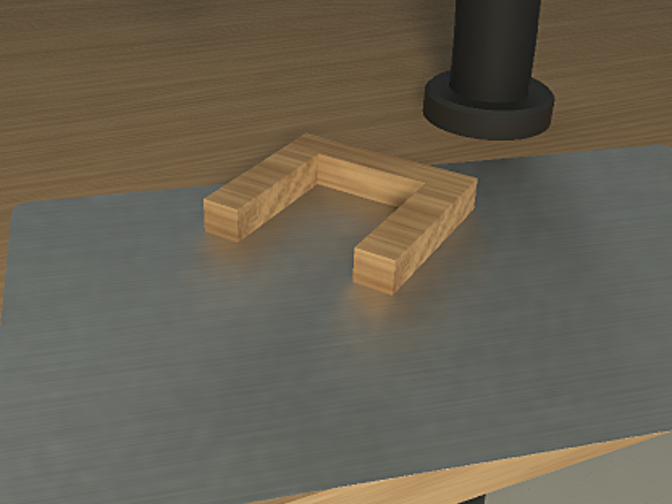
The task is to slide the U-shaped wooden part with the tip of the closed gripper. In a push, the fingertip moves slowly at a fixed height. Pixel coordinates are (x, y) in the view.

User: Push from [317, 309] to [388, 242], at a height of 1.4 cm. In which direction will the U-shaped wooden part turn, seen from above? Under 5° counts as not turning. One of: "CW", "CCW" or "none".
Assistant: CCW
